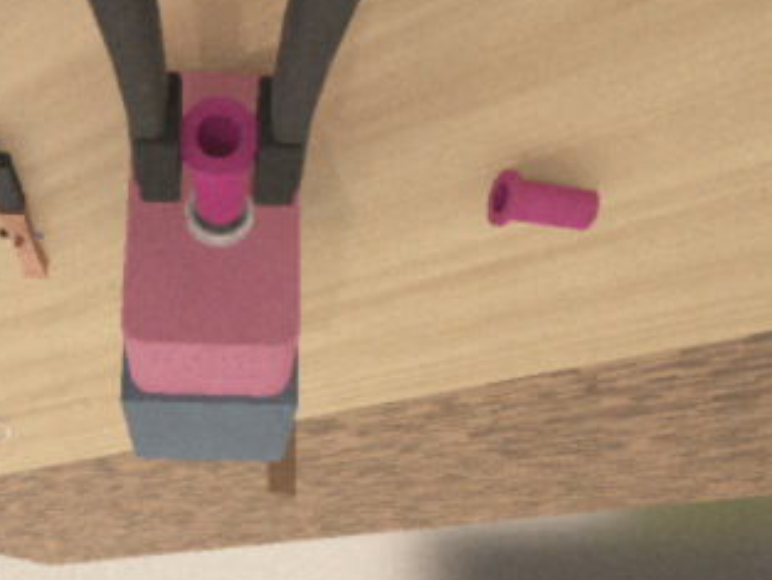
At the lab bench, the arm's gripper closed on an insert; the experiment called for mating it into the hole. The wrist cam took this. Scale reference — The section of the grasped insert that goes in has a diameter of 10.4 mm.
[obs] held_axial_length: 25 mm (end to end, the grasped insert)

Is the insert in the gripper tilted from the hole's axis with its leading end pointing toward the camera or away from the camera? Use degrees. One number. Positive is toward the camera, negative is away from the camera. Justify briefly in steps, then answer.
Leading end at (219, 199)
20 mm back along its center line: (218, 151)
If it were straight, that would be at (222, 132)
The difference has a component of 18.0 px toward the camera
At about 4.81 px/mm, that's 18.0 / 4.81 = 3.7 mm
Its back end leans asin(3.7 / 20) = 11° that way, so its leading end points away from the camera
Answer: -11

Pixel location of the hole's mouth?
(219, 208)

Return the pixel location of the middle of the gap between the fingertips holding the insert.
(217, 169)

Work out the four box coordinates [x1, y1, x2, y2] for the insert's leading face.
[194, 174, 245, 224]

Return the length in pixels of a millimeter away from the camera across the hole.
4.3

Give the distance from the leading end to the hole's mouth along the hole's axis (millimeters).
3.3 mm

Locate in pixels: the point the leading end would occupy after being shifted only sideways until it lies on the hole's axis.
(219, 199)

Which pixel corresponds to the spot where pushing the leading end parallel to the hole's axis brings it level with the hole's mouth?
(219, 208)

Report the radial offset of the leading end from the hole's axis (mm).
0.0 mm
